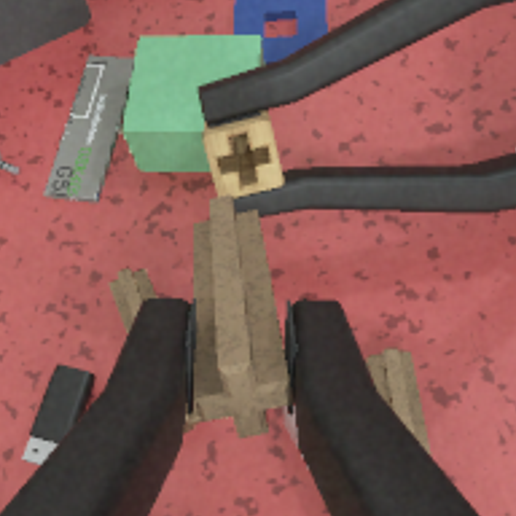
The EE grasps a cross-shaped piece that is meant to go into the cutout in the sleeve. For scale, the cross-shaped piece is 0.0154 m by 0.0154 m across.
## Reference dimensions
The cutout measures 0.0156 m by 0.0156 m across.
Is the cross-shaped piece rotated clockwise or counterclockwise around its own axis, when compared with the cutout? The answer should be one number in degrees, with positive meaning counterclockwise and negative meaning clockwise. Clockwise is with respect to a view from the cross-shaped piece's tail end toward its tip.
-1
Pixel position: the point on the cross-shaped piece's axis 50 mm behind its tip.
[239, 347]
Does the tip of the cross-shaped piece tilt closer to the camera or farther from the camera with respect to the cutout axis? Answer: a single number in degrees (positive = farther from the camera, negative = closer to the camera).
-3
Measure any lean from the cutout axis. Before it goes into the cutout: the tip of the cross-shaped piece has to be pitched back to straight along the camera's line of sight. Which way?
Away from the lens
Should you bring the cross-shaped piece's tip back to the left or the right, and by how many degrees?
The right, 2°
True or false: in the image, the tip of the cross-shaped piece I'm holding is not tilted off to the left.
False
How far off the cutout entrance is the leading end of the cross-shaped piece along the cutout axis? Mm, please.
Unclear at this size: about 33 to 54 mm. A closer look would settle it.
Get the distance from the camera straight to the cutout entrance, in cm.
20.8 cm
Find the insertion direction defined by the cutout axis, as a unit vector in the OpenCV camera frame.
[-0.02, -0.53, 0.85]
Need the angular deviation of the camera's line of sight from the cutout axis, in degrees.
18°
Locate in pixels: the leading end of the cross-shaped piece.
[227, 224]
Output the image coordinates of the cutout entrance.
[244, 161]
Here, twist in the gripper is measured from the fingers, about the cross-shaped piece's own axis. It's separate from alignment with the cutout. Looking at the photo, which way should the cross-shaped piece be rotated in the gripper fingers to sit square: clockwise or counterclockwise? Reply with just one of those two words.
clockwise
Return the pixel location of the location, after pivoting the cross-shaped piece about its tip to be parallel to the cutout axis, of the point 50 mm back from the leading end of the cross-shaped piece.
[230, 337]
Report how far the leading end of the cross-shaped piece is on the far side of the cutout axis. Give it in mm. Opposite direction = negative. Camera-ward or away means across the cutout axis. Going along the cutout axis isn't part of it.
-0.3
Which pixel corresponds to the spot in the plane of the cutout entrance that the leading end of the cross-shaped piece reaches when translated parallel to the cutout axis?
[225, 161]
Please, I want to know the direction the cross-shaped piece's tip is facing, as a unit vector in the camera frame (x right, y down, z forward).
[-0.05, -0.56, 0.83]
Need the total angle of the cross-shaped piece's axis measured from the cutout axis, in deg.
3°
